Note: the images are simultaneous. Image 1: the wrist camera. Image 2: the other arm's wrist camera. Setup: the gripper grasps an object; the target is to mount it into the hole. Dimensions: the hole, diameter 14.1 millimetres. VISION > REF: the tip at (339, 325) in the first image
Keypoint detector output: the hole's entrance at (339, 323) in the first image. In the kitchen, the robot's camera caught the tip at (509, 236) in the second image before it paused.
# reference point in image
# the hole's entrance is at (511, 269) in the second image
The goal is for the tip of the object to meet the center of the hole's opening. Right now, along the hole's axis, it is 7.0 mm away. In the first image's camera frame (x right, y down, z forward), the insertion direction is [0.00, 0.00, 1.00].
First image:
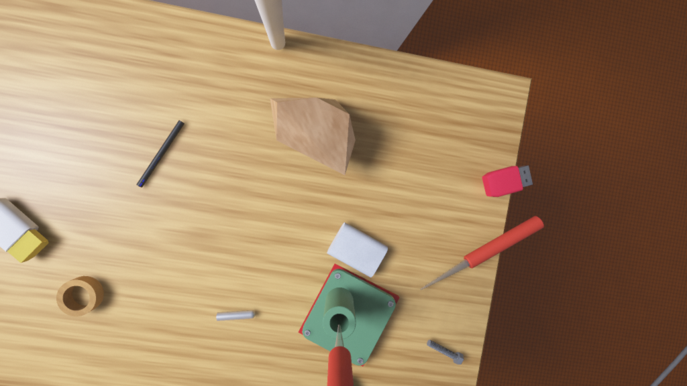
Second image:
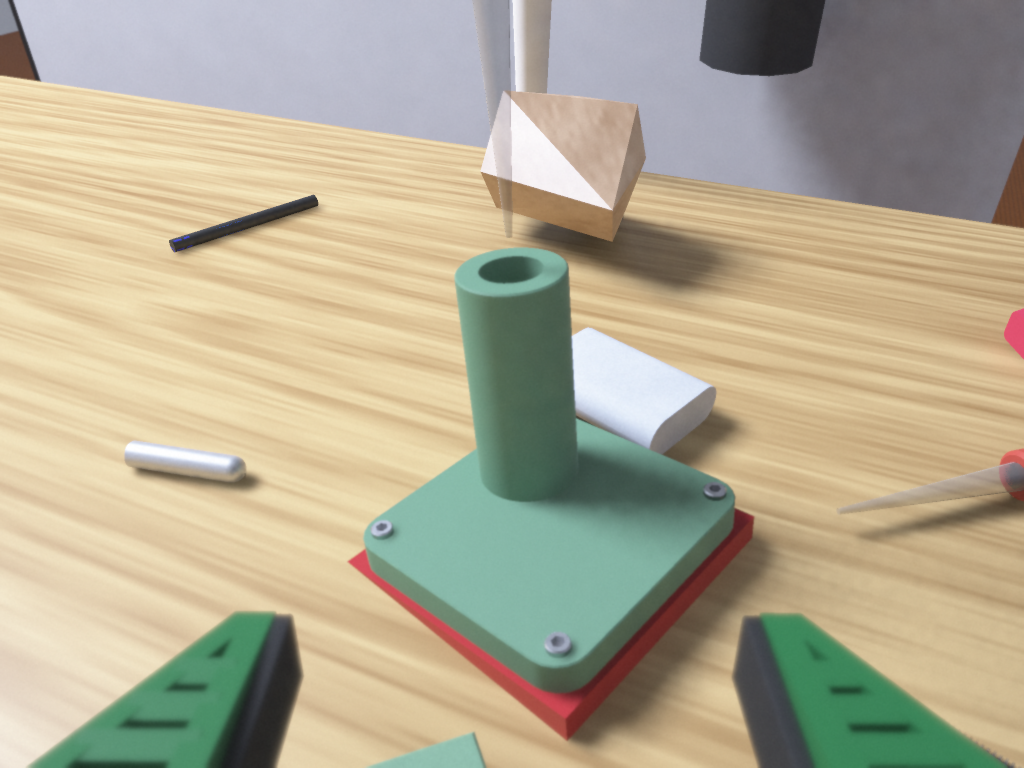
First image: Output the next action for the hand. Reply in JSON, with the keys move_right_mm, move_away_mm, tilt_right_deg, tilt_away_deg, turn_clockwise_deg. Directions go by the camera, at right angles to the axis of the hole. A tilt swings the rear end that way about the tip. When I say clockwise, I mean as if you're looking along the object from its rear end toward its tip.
{"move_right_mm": 0.0, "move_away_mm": 0.8, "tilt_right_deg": -1, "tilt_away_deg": 0, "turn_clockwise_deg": 0}
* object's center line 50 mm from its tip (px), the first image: (339, 357)
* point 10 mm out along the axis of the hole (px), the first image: (339, 328)
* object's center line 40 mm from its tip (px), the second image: (493, 28)
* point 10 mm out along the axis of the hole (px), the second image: (507, 224)
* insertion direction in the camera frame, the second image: [0.08, 0.84, 0.54]
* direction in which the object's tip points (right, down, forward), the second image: [0.07, 0.84, 0.53]
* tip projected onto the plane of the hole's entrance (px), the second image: (512, 267)
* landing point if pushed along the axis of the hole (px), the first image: (339, 322)

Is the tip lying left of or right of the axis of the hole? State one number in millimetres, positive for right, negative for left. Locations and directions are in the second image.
0
